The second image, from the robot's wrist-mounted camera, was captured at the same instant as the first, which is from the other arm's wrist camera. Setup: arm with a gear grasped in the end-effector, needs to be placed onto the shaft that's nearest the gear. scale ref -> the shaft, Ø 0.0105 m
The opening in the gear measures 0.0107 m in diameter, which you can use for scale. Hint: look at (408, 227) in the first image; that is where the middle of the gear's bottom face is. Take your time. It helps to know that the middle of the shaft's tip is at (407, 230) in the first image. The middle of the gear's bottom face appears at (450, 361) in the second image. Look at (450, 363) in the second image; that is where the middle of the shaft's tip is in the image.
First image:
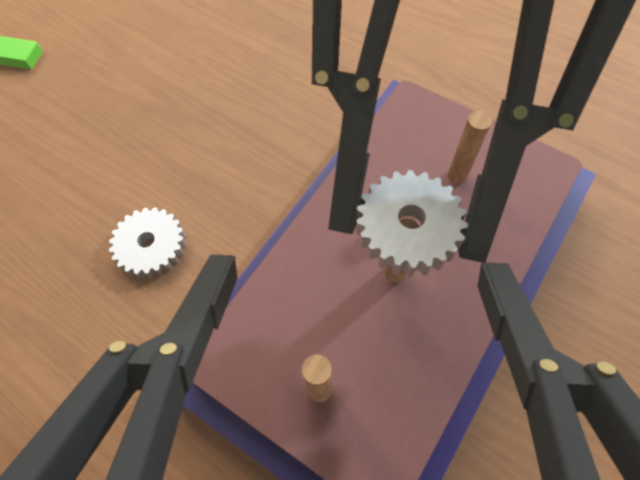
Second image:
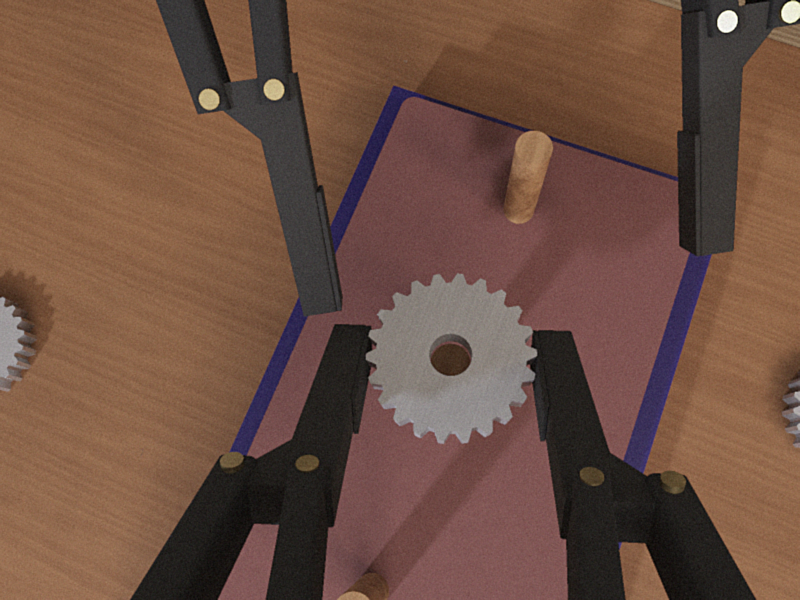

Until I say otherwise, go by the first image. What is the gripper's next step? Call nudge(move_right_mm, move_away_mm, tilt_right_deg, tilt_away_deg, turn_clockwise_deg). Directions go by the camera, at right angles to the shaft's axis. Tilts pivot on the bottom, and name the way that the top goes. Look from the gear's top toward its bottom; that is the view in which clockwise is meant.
nudge(0.0, 0.0, 0, 0, 0)
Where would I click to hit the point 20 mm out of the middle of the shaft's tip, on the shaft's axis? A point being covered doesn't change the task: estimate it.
(415, 205)
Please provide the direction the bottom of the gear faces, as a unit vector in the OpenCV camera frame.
[0.02, 0.43, 0.90]
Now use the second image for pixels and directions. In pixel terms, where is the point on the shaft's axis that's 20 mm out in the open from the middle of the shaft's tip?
(450, 347)
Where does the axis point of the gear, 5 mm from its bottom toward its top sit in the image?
(450, 358)
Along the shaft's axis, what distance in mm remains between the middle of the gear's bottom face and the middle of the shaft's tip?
2.2 mm
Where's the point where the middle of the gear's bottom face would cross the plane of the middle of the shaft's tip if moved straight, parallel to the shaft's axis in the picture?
(450, 363)
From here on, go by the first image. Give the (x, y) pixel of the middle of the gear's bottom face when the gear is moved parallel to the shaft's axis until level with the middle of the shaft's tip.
(407, 230)
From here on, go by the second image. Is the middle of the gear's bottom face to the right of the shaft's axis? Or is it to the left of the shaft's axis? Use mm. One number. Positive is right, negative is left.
0.0
